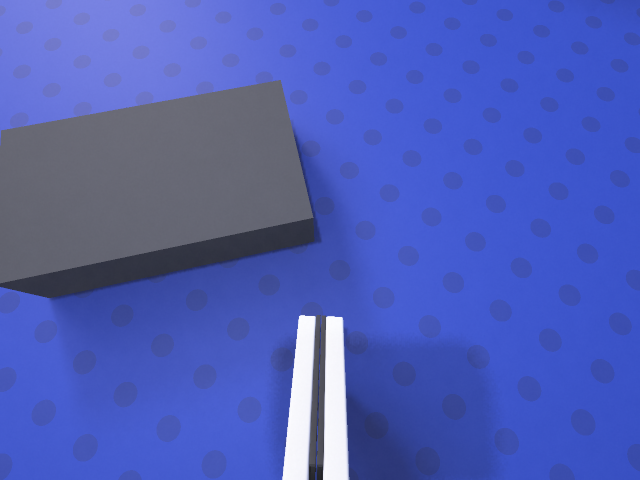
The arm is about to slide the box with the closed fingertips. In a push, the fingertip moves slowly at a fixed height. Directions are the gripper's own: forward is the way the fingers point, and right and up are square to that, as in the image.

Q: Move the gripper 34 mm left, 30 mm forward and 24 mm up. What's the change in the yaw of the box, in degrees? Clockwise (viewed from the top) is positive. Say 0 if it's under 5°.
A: -12

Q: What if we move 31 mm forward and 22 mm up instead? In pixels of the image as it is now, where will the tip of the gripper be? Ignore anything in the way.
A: (324, 220)
